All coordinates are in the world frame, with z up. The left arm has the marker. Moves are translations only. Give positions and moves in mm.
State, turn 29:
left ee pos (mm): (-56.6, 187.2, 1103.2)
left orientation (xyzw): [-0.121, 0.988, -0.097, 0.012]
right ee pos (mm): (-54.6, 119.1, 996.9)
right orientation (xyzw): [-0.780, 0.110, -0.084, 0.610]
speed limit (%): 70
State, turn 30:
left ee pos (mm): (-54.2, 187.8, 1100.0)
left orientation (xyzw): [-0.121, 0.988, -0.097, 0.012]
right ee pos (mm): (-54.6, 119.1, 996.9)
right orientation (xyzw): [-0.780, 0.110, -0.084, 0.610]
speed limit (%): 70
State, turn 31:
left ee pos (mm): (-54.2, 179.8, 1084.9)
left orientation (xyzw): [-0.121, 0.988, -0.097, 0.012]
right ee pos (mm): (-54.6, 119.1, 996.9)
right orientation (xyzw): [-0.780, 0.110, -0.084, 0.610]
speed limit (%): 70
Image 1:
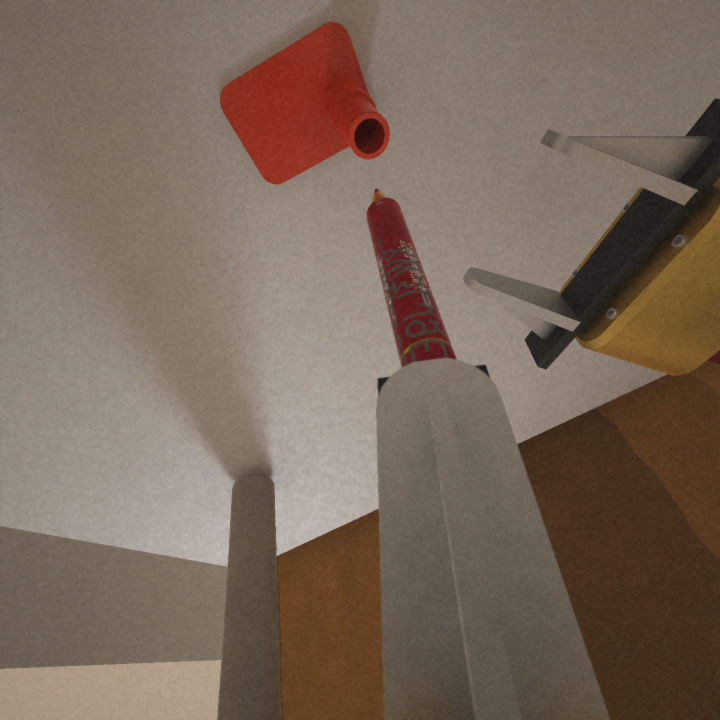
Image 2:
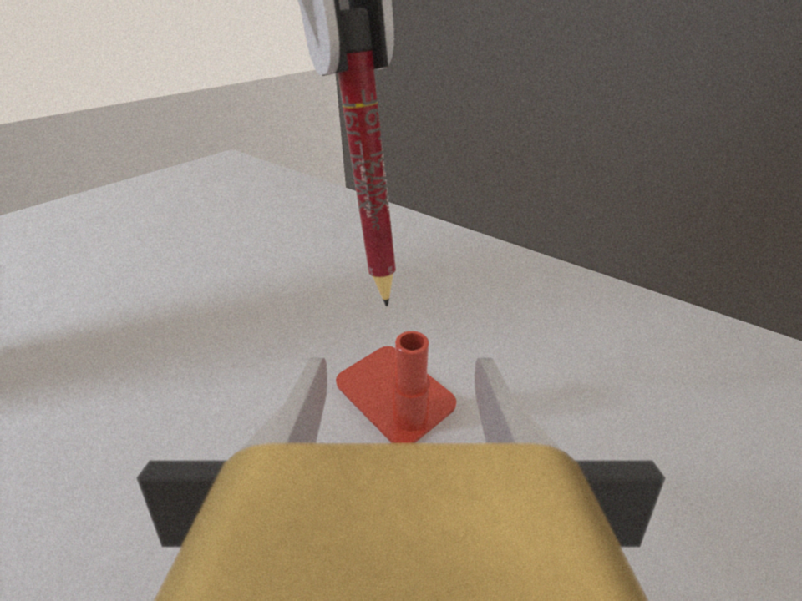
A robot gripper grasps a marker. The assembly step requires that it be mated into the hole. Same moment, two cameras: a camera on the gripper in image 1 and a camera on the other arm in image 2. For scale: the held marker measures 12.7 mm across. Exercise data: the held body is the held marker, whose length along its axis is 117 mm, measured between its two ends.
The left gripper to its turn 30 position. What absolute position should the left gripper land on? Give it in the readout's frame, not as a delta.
(-54.2, 187.8, 1100.0)
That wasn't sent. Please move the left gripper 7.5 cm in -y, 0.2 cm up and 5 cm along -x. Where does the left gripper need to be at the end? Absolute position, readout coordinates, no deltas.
(-104.2, 104.8, 1086.9)
